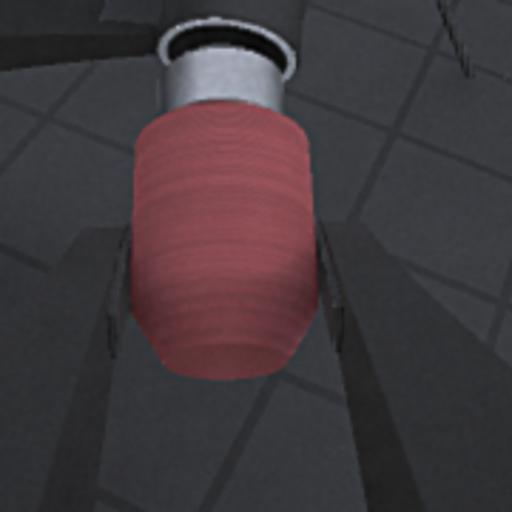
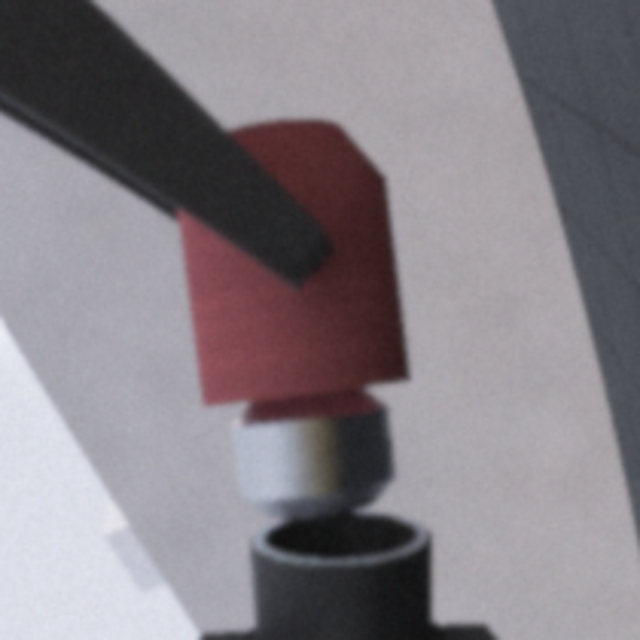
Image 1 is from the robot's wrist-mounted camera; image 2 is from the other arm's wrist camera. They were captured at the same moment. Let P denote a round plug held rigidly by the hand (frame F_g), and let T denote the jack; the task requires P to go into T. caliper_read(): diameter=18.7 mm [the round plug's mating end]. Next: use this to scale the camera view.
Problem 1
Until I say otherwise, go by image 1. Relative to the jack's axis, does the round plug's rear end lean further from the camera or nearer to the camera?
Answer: Nearer
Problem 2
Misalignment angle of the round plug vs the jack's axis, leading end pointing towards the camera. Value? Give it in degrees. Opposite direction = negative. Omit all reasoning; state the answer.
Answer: -5.5
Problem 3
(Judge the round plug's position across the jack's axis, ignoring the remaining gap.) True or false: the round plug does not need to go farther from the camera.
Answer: False
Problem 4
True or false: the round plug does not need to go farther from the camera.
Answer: False
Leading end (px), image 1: (220, 70)
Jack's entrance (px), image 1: (226, 58)
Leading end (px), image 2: (321, 508)
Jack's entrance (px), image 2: (340, 534)
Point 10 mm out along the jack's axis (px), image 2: (338, 454)
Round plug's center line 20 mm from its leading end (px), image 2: (300, 342)
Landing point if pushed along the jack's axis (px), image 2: (322, 536)
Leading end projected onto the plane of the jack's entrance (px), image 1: (223, 50)
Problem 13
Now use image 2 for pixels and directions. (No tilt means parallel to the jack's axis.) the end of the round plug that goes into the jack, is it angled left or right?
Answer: right
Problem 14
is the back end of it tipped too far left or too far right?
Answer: left
